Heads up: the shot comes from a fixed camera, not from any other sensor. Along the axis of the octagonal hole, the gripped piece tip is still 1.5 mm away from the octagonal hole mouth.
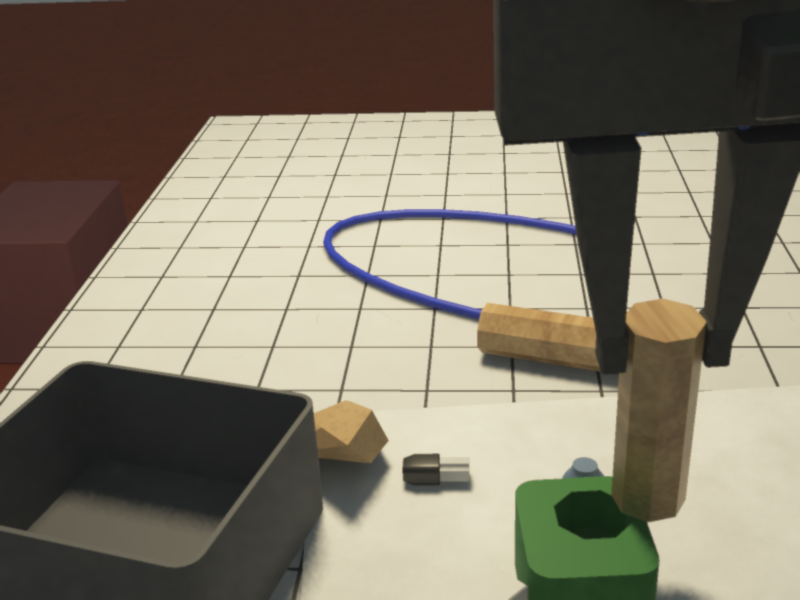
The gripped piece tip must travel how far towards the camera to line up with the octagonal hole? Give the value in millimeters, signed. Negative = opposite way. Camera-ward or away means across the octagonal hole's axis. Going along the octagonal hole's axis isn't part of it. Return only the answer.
13.7
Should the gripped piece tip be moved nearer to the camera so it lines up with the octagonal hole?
yes
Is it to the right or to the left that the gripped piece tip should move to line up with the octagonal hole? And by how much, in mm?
left, 22.6 mm
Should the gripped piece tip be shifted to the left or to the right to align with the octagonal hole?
left
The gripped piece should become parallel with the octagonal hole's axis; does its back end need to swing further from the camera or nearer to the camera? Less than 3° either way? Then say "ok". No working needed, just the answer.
further
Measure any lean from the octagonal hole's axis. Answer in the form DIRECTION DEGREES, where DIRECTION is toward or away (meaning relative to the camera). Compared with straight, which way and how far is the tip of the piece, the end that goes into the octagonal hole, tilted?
away 4
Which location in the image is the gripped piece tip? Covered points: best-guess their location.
(648, 497)
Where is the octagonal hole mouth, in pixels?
(592, 514)
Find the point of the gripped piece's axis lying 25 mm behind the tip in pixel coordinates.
(652, 452)
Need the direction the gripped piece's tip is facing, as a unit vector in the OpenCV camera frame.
[0.06, 0.85, 0.53]
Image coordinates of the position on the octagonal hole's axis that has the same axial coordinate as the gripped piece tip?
(593, 511)
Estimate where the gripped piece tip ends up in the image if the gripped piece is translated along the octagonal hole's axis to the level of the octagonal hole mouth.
(647, 499)
